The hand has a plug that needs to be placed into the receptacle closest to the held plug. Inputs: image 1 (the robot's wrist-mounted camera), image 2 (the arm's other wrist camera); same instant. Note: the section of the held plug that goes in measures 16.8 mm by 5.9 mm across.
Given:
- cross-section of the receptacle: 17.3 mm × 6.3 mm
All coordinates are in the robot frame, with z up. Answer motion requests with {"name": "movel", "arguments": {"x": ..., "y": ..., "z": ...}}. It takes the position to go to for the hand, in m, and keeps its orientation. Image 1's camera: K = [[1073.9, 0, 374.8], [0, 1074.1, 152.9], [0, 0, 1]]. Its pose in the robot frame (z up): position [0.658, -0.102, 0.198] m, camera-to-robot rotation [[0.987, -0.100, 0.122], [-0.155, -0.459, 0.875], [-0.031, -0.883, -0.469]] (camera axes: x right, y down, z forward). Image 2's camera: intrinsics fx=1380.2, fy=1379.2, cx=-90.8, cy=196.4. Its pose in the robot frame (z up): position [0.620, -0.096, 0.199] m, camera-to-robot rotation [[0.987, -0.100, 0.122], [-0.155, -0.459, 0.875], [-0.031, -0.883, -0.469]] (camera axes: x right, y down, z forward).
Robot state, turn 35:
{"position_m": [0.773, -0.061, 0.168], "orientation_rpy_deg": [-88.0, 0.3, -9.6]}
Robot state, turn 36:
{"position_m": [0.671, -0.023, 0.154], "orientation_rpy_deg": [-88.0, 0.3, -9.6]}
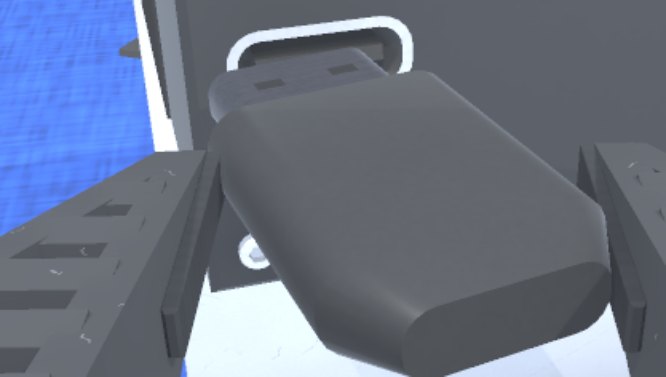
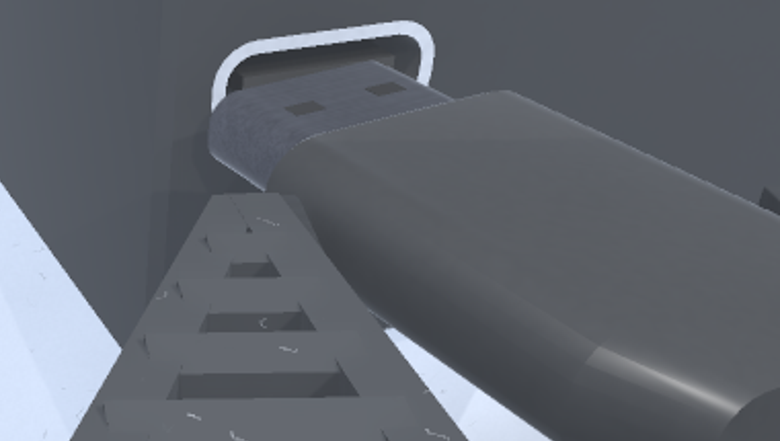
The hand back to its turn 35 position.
{"name": "movel", "arguments": {"x": 0.773, "y": -0.061, "z": 0.168}}

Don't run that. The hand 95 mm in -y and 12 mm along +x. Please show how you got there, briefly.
Now at [0.671, -0.023, 0.154]
Move by [0.012, -0.095, 0.000]
x: 0.671 + 0.012 = 0.683
y: -0.023 - 0.095 = -0.118
z: 0.154 + 0.000 = 0.154
So: {"name": "movel", "arguments": {"x": 0.683, "y": -0.118, "z": 0.154}}

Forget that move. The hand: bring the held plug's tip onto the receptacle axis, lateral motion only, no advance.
{"name": "movel", "arguments": {"x": 0.675, "y": -0.023, "z": 0.155}}
